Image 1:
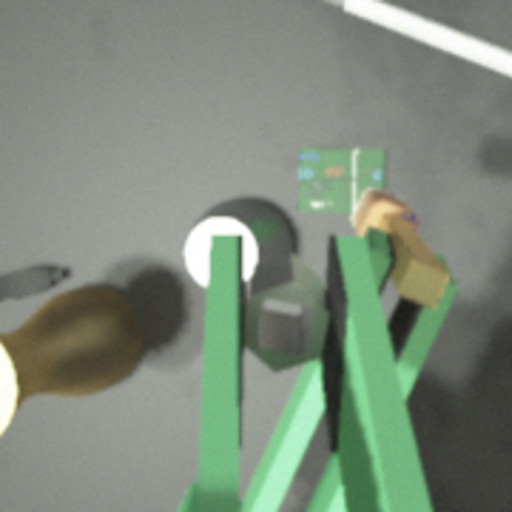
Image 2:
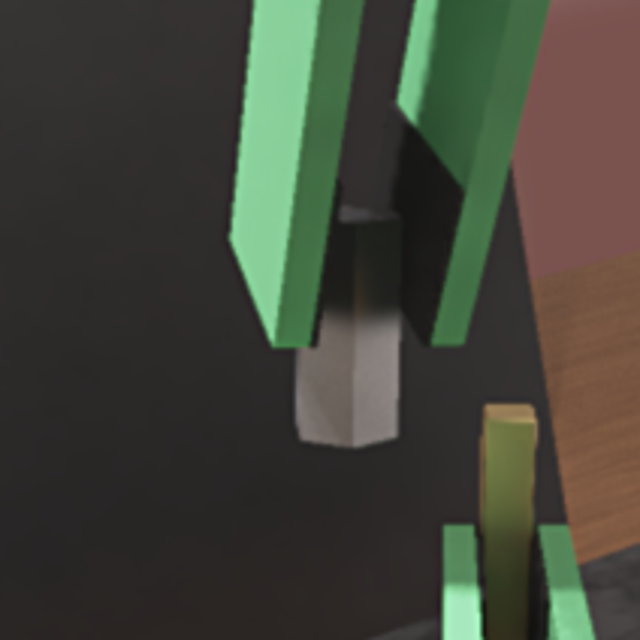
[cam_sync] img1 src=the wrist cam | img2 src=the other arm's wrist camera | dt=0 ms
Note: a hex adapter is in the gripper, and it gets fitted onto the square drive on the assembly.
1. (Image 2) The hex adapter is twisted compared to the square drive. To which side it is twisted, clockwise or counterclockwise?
Counterclockwise
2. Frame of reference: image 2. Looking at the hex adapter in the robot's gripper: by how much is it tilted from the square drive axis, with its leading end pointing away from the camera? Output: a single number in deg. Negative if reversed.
0
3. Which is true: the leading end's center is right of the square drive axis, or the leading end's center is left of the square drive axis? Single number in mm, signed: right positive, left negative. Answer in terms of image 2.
-19.8
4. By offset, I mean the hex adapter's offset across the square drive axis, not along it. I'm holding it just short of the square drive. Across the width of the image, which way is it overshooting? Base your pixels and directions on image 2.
To the left.
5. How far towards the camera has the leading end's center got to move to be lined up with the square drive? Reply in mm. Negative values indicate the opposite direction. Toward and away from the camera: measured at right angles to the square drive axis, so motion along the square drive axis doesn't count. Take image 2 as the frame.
-9.7
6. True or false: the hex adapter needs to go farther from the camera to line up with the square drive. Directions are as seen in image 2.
True
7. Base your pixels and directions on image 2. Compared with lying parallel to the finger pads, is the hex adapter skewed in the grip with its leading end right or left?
Right
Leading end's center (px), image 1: [283, 290]
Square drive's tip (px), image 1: [424, 284]
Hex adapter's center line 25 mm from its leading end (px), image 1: [284, 327]
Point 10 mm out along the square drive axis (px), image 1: [431, 296]
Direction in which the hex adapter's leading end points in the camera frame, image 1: [0.07, -0.07, 1.00]
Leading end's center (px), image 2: [345, 431]
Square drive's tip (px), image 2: [508, 411]
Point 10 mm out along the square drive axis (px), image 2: [510, 333]
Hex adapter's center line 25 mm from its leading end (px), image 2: [348, 216]
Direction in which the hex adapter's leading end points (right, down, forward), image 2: [-0.03, 0.95, 0.33]
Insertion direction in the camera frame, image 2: [0.01, 0.95, 0.32]
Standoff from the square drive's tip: 0.4 mm
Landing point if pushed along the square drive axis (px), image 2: [345, 435]
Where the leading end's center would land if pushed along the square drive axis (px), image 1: [283, 290]
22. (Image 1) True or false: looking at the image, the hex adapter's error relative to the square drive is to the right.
False
